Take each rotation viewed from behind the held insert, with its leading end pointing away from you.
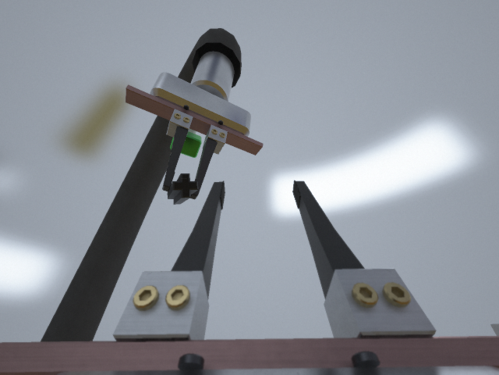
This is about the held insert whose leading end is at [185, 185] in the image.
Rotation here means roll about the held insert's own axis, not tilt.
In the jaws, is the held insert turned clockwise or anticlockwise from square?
clockwise
